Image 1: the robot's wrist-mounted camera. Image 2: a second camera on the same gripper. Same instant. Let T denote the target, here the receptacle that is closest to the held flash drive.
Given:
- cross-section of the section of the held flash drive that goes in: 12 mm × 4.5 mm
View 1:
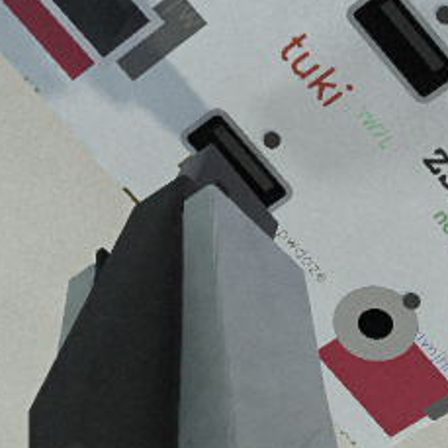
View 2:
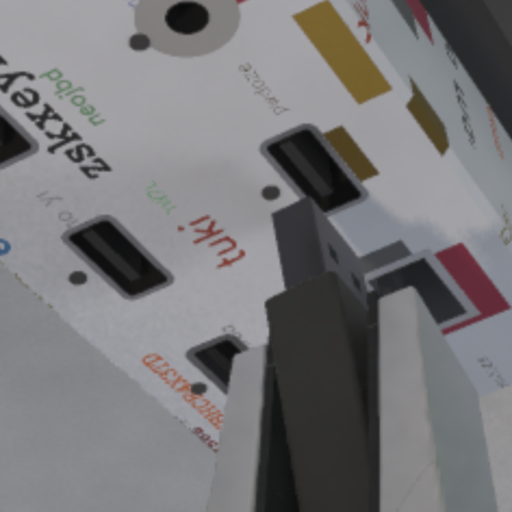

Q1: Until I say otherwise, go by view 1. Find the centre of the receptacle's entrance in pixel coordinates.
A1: (236, 165)
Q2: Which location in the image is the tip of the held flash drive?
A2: (231, 193)
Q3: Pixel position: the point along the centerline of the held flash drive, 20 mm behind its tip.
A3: (193, 289)
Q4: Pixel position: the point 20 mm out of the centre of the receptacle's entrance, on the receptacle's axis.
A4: (210, 247)
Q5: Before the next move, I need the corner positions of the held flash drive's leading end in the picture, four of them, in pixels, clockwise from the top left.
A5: (182, 162), (212, 142), (280, 223), (249, 242)
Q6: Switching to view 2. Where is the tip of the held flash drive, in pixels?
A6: (316, 236)
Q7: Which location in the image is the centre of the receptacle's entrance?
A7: (314, 171)
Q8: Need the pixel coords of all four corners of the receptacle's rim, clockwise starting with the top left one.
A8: (264, 146), (308, 126), (363, 196), (321, 214)
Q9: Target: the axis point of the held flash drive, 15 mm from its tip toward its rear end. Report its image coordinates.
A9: (340, 350)
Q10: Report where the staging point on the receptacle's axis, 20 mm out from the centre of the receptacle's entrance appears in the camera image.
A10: (334, 320)
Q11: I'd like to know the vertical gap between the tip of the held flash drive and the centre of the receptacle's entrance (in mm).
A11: 9 mm
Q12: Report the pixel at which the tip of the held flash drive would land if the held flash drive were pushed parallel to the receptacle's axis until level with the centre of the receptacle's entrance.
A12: (308, 175)
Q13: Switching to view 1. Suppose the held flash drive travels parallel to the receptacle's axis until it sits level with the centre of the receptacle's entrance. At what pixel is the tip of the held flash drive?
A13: (241, 160)
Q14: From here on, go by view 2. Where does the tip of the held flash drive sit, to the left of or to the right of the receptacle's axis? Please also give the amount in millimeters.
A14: left, 1 mm
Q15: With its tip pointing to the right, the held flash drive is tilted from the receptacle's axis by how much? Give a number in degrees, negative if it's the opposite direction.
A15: -3
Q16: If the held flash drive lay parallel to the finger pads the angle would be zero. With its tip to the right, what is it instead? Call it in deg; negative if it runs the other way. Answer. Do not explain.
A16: -4
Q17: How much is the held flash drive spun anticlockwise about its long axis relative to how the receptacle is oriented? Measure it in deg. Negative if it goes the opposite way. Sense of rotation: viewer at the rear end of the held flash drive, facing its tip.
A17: -2
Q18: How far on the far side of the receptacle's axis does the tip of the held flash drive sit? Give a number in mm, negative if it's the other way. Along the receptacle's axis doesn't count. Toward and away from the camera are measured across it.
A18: 0
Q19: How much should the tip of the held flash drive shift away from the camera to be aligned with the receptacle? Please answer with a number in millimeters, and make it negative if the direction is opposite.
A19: 0
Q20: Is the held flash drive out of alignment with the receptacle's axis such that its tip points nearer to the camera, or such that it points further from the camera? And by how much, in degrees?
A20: further, 1 degree
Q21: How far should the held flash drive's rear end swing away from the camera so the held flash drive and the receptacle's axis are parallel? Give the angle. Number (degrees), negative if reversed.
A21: 1
